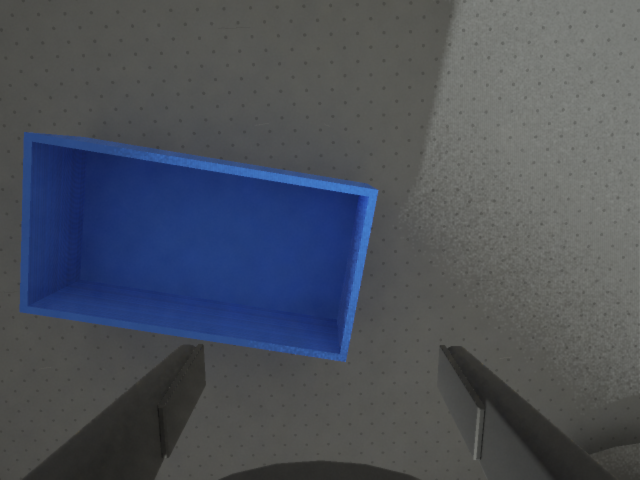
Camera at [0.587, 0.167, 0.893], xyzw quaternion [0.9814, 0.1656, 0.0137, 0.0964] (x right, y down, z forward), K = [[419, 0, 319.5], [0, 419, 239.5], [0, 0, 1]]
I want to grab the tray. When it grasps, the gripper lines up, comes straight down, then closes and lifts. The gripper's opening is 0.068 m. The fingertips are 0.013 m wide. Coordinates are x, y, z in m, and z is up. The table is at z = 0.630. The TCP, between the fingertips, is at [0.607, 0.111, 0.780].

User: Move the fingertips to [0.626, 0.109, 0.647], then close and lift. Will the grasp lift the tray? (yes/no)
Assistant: yes

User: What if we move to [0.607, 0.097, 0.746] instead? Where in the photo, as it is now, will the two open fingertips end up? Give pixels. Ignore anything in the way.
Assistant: [219, 354] and [399, 355]

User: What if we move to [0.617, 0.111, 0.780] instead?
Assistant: [238, 374] and [469, 376]

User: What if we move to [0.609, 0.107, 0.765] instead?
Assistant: [221, 353] and [428, 354]

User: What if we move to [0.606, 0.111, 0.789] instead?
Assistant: [194, 381] and [446, 382]

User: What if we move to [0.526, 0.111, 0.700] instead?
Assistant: [84, 229] and [230, 229]

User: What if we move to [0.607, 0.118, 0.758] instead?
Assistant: [228, 316] and [428, 316]

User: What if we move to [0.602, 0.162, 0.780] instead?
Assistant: [240, 193] and [493, 193]

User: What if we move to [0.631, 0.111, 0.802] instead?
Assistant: [277, 439] and [556, 440]
